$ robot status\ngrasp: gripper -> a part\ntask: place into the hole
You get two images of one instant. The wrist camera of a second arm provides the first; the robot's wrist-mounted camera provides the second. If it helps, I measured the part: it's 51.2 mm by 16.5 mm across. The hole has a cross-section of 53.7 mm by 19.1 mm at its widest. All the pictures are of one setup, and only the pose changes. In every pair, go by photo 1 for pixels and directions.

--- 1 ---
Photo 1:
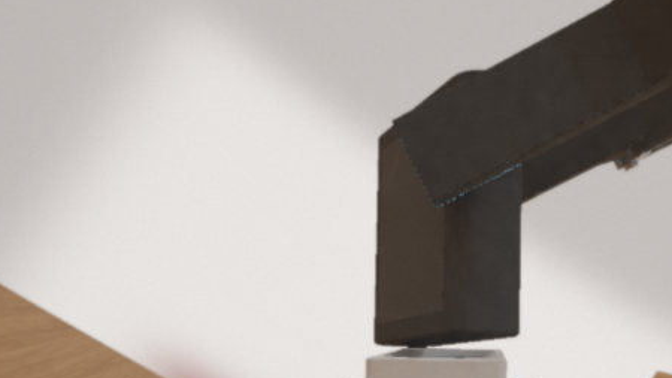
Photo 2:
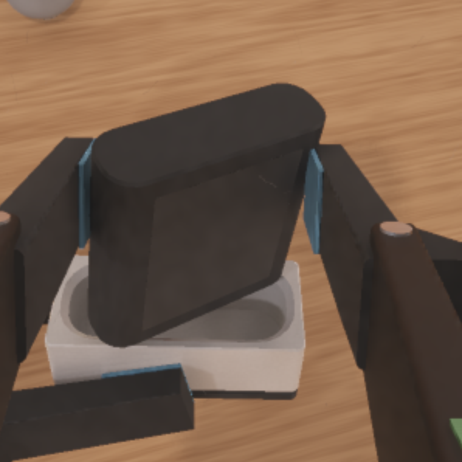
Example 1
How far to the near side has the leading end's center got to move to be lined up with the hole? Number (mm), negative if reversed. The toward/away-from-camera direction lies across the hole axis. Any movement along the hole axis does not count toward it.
2.8

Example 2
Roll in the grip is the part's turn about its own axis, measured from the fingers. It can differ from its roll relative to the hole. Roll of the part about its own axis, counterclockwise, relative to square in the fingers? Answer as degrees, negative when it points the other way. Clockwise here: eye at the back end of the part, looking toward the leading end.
31

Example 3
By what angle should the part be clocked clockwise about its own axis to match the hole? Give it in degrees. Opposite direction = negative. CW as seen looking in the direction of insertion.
31

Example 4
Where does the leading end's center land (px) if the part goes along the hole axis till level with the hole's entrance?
(439, 351)

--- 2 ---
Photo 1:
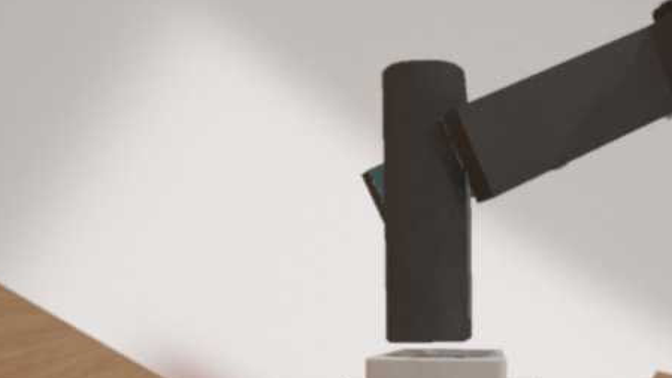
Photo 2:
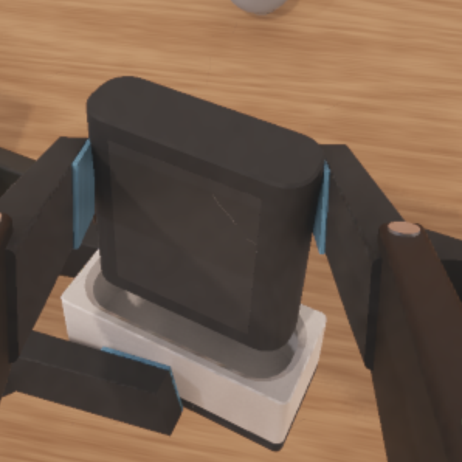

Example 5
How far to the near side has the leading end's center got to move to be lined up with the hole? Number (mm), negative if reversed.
-0.2

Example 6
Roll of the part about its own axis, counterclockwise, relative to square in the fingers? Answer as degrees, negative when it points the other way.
-26

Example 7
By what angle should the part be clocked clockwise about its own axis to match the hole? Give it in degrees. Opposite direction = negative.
0

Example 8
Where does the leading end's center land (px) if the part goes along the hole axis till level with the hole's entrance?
(434, 352)
